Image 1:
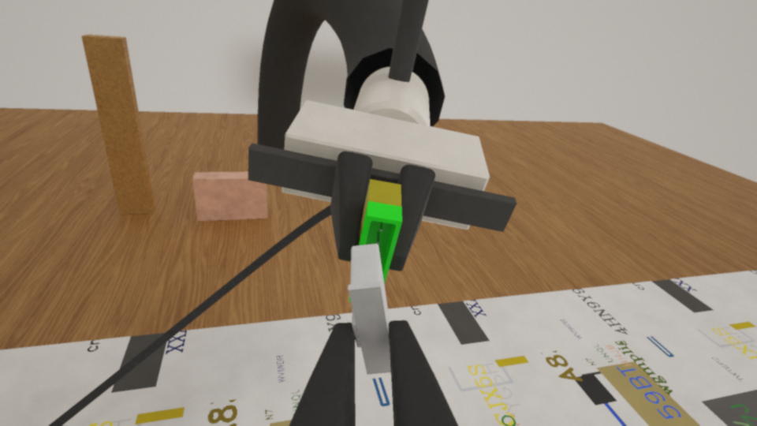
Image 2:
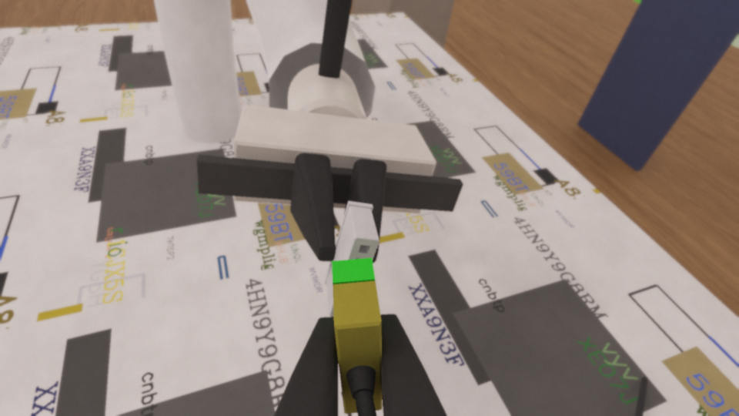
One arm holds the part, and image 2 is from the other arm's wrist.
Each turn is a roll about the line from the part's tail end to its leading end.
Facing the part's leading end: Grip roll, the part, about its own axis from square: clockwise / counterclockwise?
Clockwise

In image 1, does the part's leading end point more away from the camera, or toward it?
Away

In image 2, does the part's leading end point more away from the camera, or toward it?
Toward

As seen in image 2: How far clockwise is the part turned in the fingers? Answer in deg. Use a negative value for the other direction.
5
